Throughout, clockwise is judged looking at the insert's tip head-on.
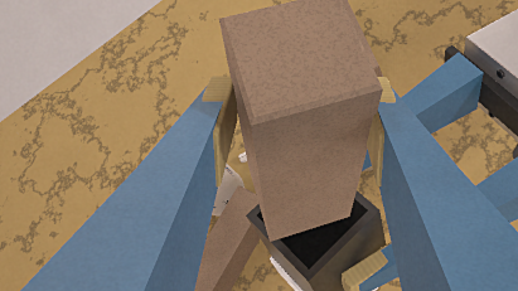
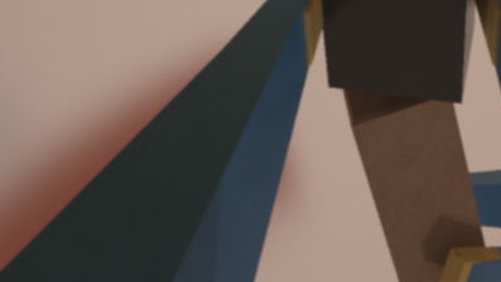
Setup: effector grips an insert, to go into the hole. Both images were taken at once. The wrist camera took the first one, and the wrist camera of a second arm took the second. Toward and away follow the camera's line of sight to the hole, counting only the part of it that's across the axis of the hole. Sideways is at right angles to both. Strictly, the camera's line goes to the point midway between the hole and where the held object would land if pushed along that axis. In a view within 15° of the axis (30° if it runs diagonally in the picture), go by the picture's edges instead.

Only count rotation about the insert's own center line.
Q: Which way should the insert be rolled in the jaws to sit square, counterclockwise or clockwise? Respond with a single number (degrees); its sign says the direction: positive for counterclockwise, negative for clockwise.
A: 18
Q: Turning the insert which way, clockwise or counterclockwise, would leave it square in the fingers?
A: Counterclockwise
